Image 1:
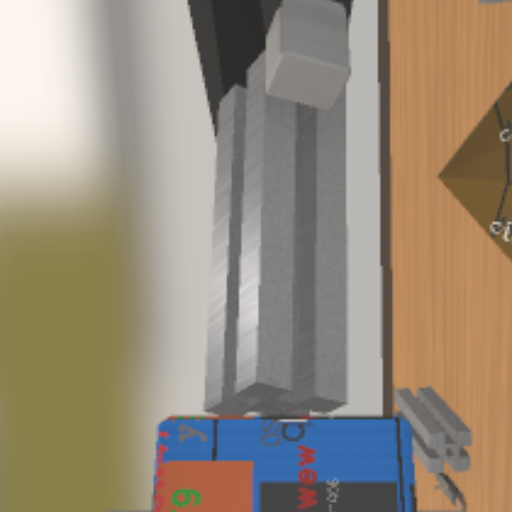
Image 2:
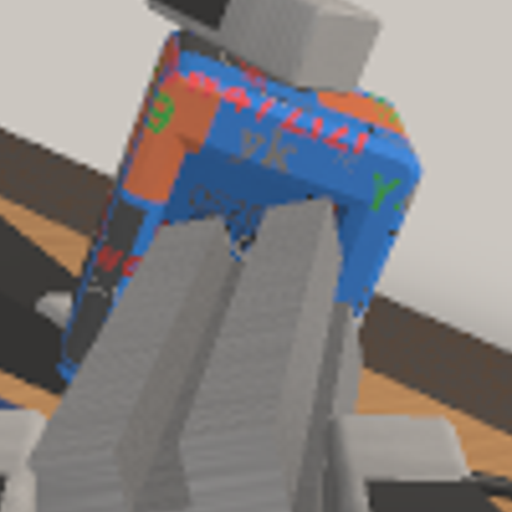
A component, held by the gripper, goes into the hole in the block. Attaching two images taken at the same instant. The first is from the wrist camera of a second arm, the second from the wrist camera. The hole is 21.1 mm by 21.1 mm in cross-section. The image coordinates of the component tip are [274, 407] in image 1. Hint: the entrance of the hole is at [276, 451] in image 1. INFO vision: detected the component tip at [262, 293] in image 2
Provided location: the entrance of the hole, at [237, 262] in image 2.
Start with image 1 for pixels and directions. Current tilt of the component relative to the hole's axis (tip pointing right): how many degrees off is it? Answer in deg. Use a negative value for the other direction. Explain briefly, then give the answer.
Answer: Tip at [274, 407]
50 mm back along its center line: [279, 182]
If it were straight, that would be at [275, 202]
The difference has a component of 4.0 px right
At about 4.7 px/mm, that's 4.0 / 4.7 = 0.9 mm
Its rear end leans asin(0.9 / 50) = 1° that way, so its tip points left
So: -1
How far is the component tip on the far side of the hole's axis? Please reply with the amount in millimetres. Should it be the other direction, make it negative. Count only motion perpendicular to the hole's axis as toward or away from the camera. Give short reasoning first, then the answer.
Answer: Image 1: tip at [274, 407], hole at [276, 451]
Image 2: tip at [262, 293], hole at [237, 262]
Let g be the gap along the axis, d the offset away from image 1's camera, and s the offset to the right in image 1
s ≈ -0.5 mm
In image 1 it looks 8.3 mm out along the axis: 0.91 g - 0.41 d = 8.3
In image 2 it looks 2.6 mm across the axis (right is positive): 0.91 d - 0.4 s = 2.6
Solving: g = 10.3 mm, d = 2.6 mm
So: 2.6
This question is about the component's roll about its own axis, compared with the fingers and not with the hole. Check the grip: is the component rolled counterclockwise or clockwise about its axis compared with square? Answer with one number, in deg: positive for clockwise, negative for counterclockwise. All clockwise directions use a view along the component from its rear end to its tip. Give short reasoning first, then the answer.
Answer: Across its tip, its midline runs from [228, 397] to [317, 417]
Square in the fingers, that would run from [223, 401] to [322, 414]
So it's rolled about 13° counterclockwise
So: -13
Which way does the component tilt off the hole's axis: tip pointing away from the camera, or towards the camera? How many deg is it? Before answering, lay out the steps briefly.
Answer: Tip at [274, 407]
50 mm back along its center line: [279, 182]
If it were straight, that would be at [275, 202]
The difference has a component of 21.4 px towards the camera
At about 3.2 px/mm, that's 21.4 / 3.2 = 6.7 mm
Its rear end leans asin(6.7 / 50) = 8° that way, so its tip points away from the camera
So: 8 deg away
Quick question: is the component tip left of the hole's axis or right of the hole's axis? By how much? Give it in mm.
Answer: 0.5 mm left
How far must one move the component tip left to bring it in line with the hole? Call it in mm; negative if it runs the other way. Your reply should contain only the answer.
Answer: -0.5
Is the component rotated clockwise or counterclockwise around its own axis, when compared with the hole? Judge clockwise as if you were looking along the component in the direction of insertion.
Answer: counterclockwise
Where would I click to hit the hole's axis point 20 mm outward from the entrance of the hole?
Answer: [276, 357]
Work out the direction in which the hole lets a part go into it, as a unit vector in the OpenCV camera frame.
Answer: [0.00, 0.90, -0.43]
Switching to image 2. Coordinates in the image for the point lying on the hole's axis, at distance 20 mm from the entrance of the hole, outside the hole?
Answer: [241, 317]
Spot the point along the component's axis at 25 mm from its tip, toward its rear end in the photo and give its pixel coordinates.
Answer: [238, 364]
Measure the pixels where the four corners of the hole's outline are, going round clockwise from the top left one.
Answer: [186, 154], [349, 213], [286, 365], [126, 310]
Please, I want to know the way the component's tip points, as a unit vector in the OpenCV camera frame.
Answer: [0.13, -0.29, 0.95]
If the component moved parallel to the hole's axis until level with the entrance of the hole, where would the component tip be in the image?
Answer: [259, 265]
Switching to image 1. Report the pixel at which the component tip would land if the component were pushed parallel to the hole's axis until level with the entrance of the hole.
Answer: [274, 457]
